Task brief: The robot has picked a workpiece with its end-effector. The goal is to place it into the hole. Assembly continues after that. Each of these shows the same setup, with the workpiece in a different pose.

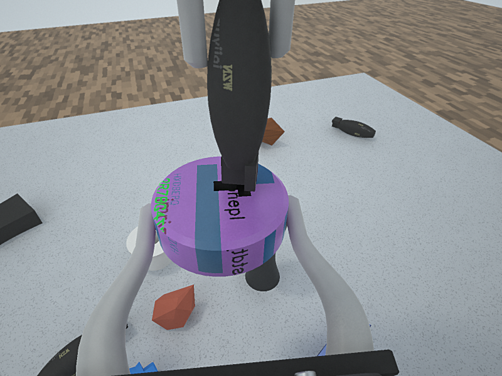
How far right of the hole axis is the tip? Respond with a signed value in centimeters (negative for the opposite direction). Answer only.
0.31
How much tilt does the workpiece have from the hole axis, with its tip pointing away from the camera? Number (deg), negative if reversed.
-5

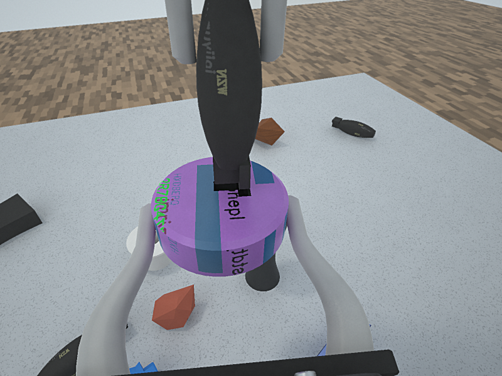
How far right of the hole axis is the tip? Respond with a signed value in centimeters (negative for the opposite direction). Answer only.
0.00
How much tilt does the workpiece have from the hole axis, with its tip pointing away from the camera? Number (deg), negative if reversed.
0
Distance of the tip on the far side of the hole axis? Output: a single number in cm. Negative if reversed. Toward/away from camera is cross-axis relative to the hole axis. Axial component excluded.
0.00

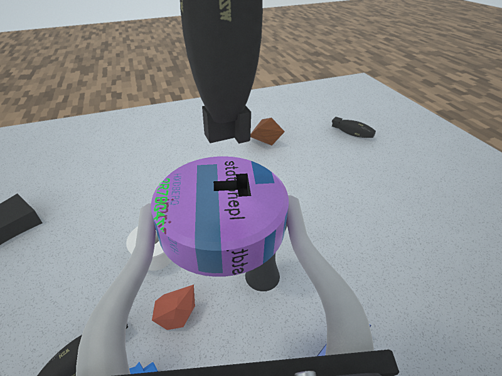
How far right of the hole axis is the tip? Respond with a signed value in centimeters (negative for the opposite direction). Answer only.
-0.17
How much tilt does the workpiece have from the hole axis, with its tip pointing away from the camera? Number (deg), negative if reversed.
2
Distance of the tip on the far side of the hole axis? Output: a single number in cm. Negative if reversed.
-0.03

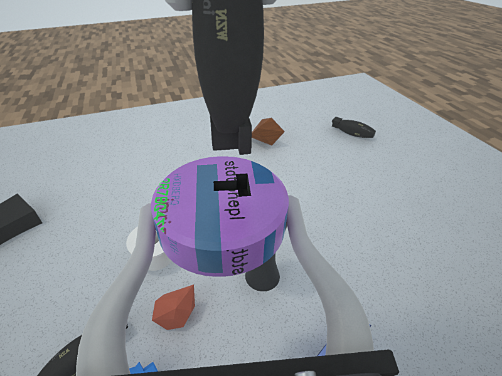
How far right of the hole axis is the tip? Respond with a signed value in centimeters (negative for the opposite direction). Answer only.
0.00
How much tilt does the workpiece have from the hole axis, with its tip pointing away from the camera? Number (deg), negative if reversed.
0
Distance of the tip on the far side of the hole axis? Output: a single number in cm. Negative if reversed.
0.22

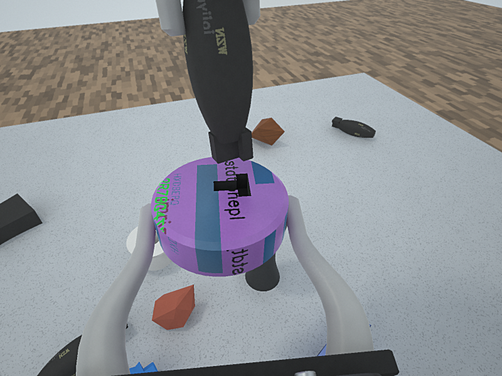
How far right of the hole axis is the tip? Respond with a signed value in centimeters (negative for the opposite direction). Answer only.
-0.01
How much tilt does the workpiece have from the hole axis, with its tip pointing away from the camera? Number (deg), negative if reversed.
-8
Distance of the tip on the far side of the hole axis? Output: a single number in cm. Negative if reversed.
0.56

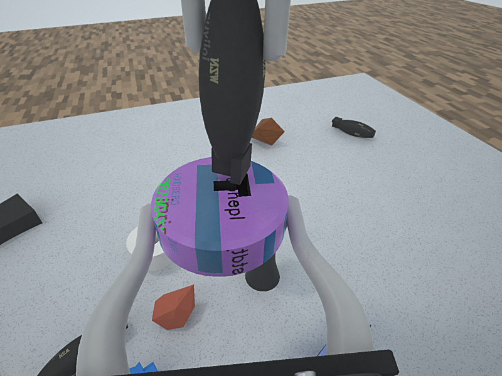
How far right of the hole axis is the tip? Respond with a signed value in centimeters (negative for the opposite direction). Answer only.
-0.05
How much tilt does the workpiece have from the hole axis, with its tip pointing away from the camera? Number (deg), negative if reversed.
-3
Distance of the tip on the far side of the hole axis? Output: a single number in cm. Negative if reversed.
0.43

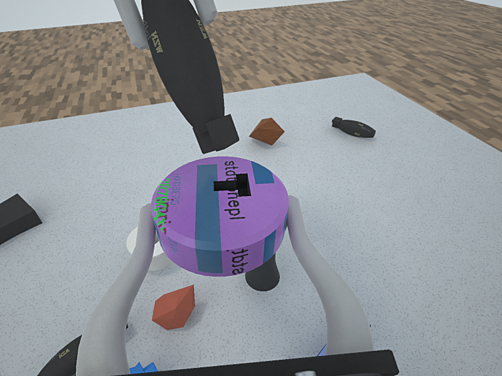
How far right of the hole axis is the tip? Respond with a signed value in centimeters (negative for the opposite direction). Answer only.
-0.42
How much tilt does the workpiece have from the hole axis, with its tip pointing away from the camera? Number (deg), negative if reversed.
-27
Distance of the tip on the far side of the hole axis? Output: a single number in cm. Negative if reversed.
1.04

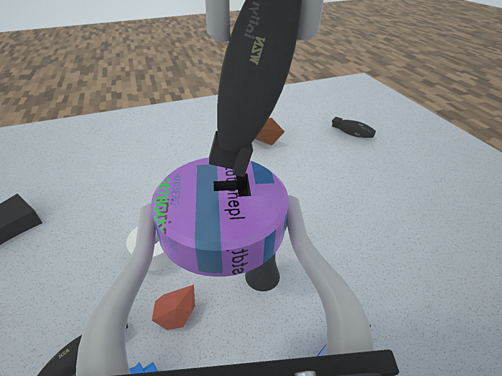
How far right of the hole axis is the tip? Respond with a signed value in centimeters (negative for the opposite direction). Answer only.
-0.19
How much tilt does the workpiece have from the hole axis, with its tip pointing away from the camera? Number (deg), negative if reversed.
-8
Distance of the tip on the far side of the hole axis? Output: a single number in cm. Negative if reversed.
0.05
